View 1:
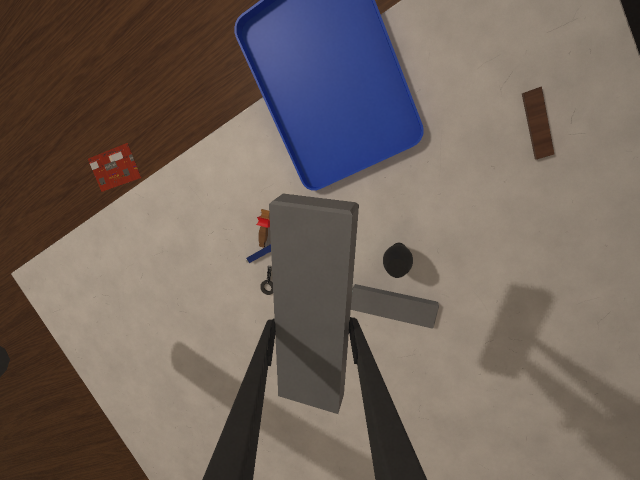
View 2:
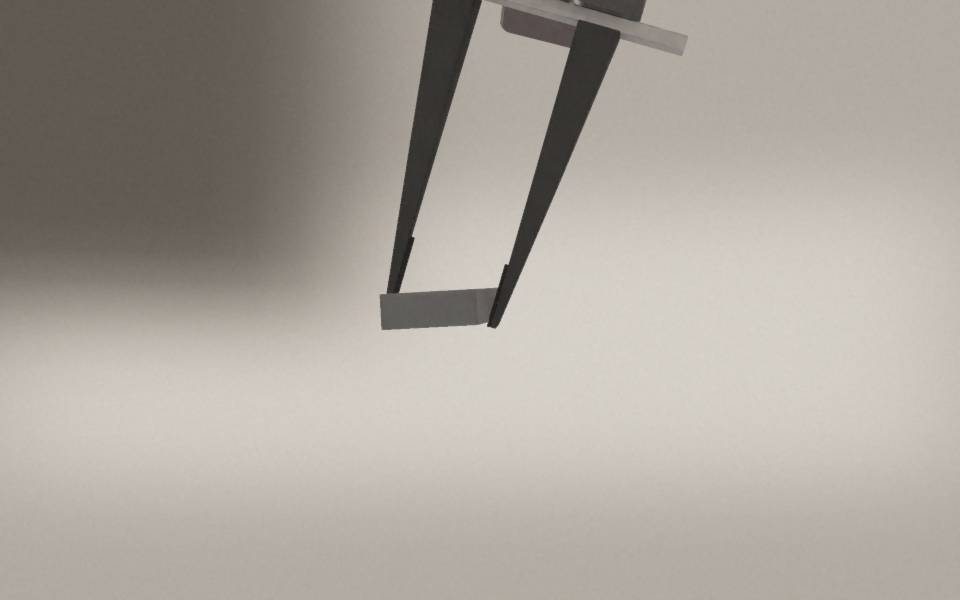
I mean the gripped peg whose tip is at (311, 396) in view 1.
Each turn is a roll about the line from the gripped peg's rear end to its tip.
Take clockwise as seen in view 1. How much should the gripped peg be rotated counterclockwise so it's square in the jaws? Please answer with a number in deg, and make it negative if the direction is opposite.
19.3

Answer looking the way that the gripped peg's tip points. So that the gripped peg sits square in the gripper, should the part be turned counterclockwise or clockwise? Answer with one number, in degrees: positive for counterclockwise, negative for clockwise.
19.3
